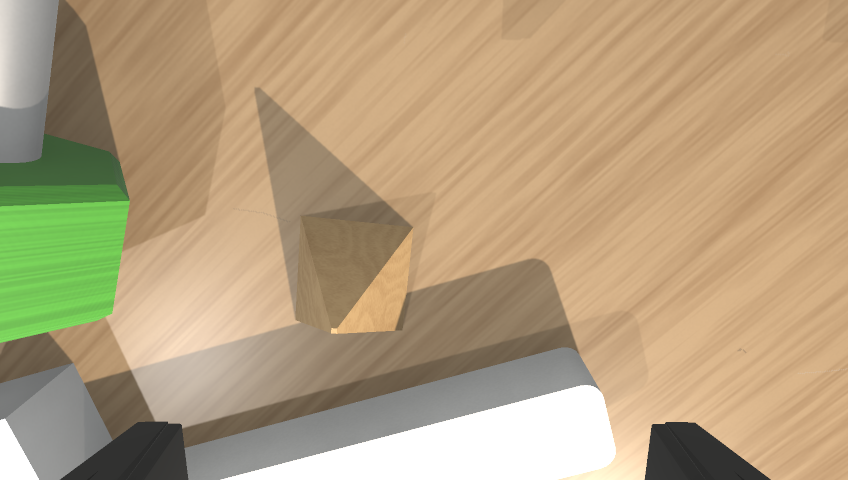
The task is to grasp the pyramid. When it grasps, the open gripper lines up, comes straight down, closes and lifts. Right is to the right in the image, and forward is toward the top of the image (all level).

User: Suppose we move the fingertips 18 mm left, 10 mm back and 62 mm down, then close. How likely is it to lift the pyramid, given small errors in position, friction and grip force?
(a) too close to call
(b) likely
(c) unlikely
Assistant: b

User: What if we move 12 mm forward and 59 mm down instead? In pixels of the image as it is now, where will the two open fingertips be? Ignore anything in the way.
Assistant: (281, 251) and (554, 252)
